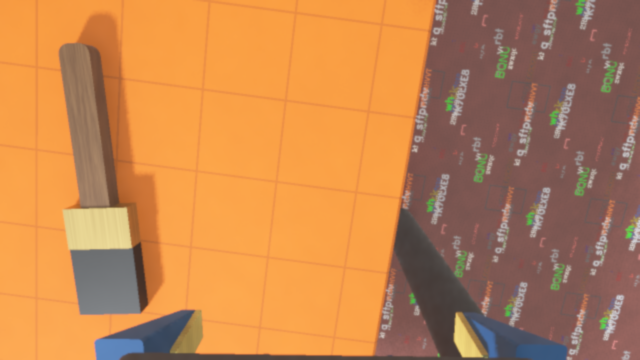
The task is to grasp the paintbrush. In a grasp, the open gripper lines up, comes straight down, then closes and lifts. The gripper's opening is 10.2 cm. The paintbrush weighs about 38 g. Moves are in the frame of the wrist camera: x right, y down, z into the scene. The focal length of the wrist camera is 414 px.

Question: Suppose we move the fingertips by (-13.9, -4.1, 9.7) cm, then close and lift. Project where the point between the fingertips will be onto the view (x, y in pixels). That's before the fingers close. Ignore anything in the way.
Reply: (107, 208)

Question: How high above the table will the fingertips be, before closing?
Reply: 0.2 cm

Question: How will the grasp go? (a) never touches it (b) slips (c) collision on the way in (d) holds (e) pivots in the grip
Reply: d

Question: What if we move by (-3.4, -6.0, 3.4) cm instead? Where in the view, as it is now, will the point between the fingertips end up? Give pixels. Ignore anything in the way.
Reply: (256, 177)

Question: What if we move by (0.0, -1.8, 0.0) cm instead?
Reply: (328, 281)
